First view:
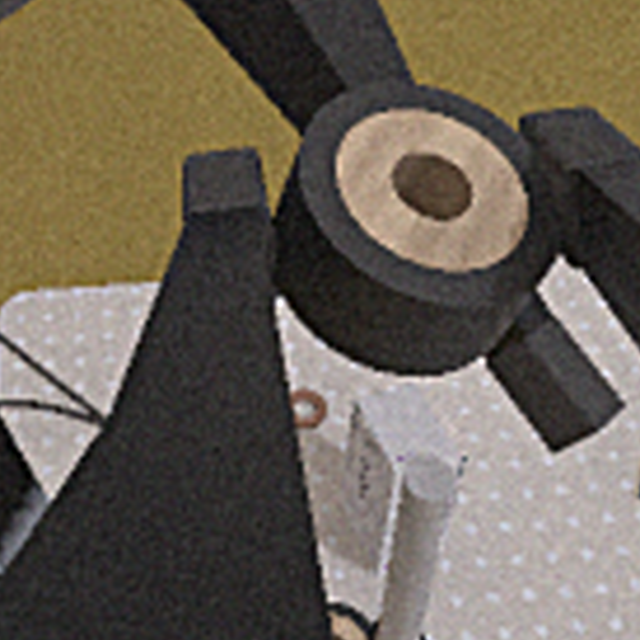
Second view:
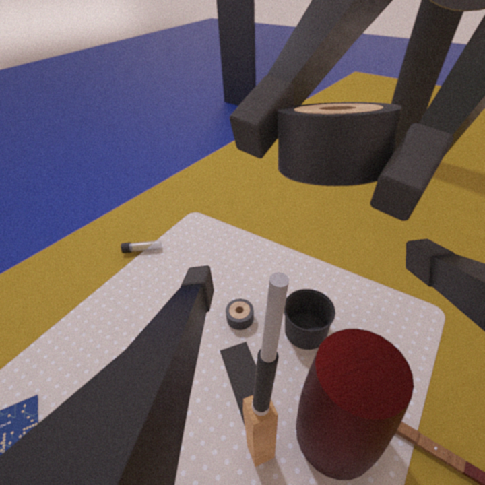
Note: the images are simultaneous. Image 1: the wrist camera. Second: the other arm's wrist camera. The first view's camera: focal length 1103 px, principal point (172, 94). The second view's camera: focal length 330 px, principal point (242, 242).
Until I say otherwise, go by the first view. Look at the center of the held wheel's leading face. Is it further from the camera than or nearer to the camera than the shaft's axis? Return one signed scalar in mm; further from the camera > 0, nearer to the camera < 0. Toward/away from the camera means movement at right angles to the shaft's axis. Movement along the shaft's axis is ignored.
-4.8

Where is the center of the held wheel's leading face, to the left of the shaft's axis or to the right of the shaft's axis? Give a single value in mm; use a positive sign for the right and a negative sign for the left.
-10.1

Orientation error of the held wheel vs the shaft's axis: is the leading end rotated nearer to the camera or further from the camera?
Further

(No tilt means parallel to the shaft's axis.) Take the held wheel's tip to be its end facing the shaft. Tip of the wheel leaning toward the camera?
No

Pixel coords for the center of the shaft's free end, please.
(429, 476)

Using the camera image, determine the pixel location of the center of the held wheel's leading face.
(387, 264)

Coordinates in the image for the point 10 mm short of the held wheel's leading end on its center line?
(412, 219)

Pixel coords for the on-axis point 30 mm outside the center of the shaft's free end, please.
(450, 362)

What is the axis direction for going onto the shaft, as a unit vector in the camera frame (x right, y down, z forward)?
[0.05, 0.76, 0.65]

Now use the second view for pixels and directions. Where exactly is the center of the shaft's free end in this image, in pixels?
(279, 279)

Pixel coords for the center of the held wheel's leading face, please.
(332, 170)

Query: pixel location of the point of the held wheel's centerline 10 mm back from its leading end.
(335, 134)

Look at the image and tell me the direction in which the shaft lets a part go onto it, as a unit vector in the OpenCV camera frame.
[-0.03, 0.75, 0.66]

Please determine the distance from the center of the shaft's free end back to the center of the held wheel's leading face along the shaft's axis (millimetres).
53.4

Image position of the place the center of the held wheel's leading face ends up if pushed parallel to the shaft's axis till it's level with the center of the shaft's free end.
(304, 289)

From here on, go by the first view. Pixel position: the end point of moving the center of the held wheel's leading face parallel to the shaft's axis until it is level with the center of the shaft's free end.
(361, 488)
